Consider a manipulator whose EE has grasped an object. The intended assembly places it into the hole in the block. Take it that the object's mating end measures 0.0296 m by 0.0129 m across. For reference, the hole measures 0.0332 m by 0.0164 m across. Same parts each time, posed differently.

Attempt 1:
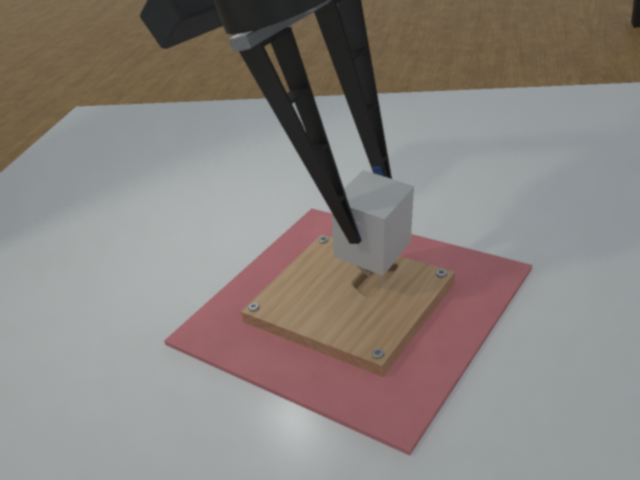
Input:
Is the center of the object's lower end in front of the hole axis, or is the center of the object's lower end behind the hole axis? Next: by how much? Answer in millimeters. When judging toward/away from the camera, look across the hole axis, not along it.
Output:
In front, 0.1 mm
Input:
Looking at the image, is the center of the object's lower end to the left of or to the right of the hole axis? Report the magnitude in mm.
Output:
Right, 0.6 mm
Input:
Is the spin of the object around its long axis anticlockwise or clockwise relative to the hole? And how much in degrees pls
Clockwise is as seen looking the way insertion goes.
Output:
Anticlockwise, 2°
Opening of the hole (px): [373, 276]
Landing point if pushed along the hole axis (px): [374, 276]
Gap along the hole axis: 12.7 mm

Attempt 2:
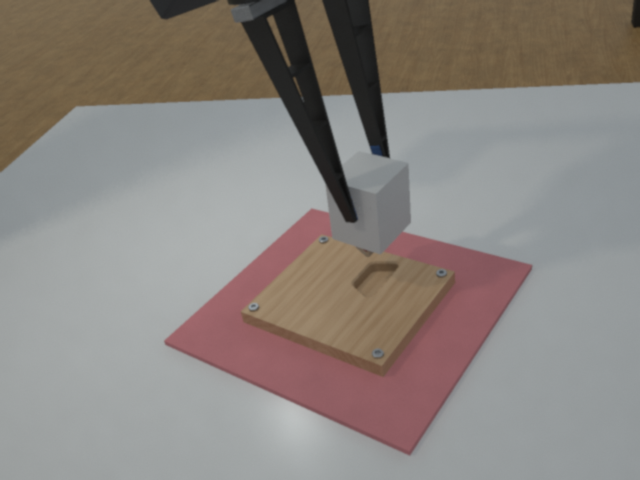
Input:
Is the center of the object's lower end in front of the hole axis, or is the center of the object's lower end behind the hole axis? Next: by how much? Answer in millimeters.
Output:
Behind, 3.3 mm
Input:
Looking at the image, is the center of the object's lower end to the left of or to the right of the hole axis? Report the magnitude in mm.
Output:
Right, 2.1 mm
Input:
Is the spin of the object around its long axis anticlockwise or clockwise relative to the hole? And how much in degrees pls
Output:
Clockwise, 1°
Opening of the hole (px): [373, 276]
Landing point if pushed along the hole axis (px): [376, 272]
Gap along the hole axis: 22.6 mm

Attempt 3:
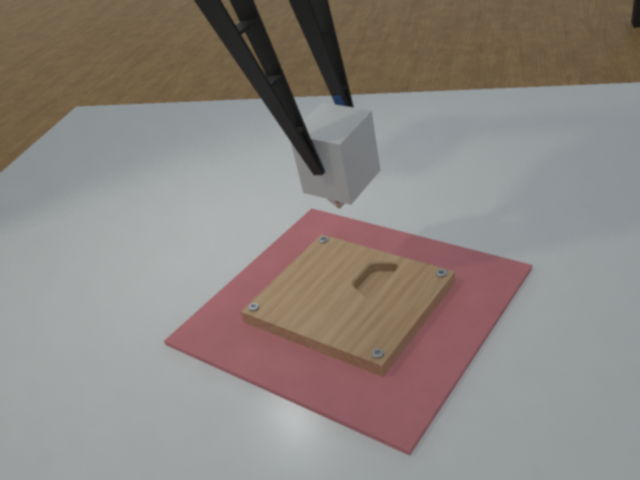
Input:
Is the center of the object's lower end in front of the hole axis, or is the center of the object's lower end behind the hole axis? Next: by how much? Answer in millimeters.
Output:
Behind, 20.4 mm
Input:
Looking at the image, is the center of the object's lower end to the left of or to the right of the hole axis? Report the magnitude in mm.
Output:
Left, 10.0 mm
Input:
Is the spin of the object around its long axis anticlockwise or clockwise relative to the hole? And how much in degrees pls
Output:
Anticlockwise, 1°
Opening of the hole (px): [373, 276]
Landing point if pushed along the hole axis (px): [353, 257]
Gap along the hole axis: 46.6 mm

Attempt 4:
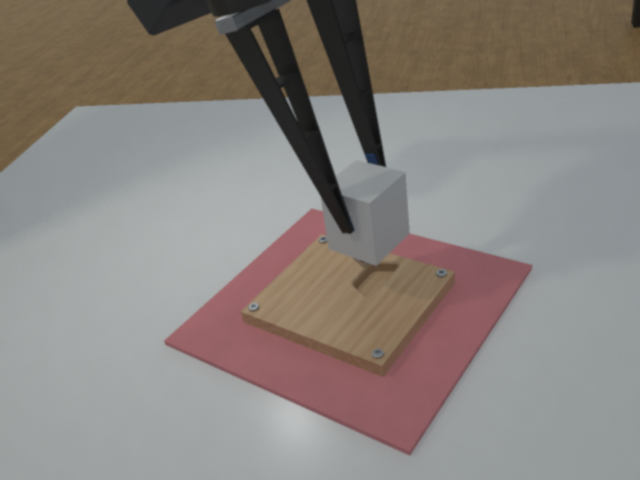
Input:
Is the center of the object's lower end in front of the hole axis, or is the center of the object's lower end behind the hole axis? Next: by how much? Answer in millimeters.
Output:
In front, 6.5 mm
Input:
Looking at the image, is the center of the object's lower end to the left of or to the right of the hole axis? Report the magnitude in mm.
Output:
Right, 0.1 mm
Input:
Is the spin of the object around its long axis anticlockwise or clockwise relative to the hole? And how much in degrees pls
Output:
Clockwise, 3°
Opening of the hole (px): [373, 276]
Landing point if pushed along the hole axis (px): [374, 283]
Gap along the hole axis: 22.5 mm

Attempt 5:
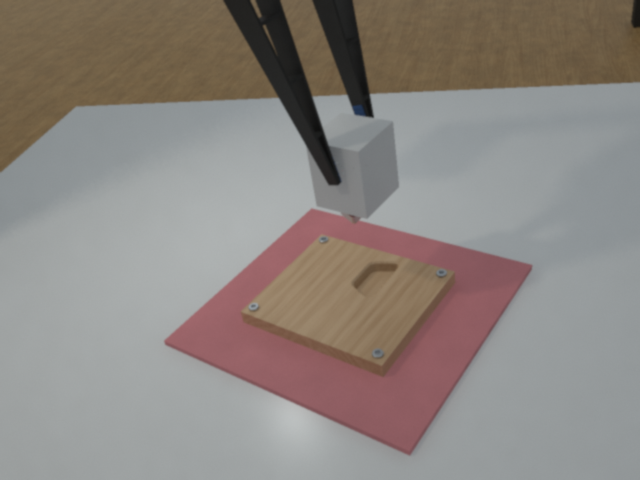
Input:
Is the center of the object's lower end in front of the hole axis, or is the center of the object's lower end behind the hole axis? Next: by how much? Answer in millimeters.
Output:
In front, 2.2 mm
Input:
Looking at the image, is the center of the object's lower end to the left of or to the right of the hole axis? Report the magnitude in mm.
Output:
Left, 2.6 mm
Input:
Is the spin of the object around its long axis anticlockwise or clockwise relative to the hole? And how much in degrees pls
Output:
0°
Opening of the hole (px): [373, 276]
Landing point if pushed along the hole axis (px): [369, 279]
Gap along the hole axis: 49.1 mm

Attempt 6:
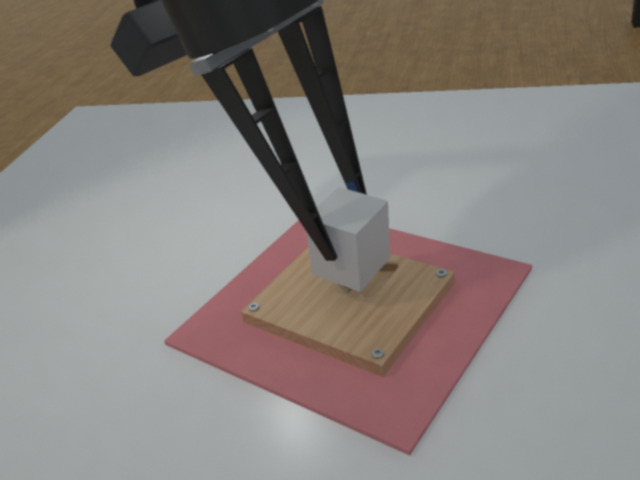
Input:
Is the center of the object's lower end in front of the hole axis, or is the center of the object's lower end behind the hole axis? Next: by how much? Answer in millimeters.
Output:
In front, 6.3 mm
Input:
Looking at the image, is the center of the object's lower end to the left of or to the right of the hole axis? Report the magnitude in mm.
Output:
Left, 11.9 mm
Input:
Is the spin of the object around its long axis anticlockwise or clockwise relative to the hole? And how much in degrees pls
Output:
Anticlockwise, 1°
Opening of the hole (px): [373, 276]
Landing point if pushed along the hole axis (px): [353, 286]
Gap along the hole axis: 7.6 mm

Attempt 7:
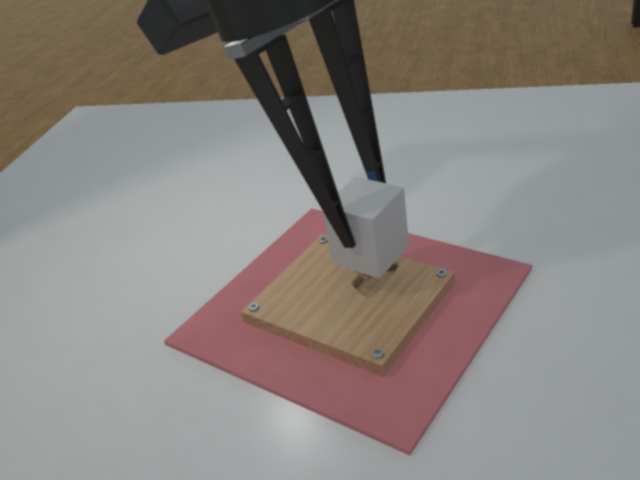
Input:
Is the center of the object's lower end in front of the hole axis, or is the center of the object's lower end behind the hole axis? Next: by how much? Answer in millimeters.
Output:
0.0 mm
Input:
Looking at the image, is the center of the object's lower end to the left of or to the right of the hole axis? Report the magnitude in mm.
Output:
0.0 mm
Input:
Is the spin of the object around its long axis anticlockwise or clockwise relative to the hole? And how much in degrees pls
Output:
0°
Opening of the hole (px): [373, 276]
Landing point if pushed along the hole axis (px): [373, 276]
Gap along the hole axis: 8.7 mm

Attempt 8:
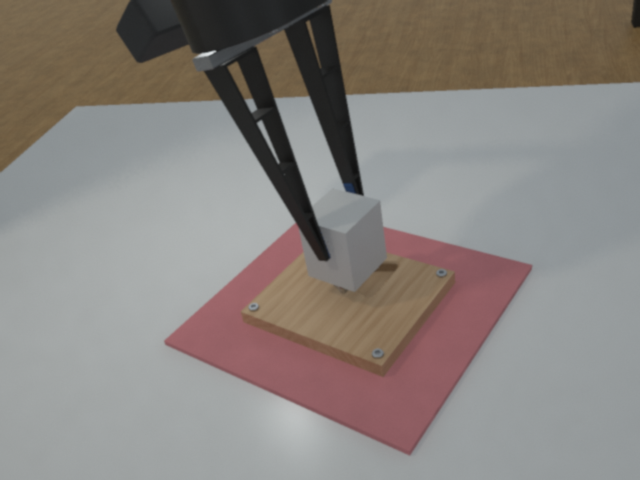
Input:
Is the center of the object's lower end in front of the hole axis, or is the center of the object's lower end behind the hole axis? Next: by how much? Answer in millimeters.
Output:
In front, 6.4 mm
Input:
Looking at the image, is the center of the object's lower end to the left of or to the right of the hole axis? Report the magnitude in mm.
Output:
Left, 13.6 mm
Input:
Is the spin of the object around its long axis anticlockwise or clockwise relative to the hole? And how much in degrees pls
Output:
Clockwise, 1°
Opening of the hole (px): [373, 276]
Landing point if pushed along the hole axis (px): [351, 286]
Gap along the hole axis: 7.2 mm
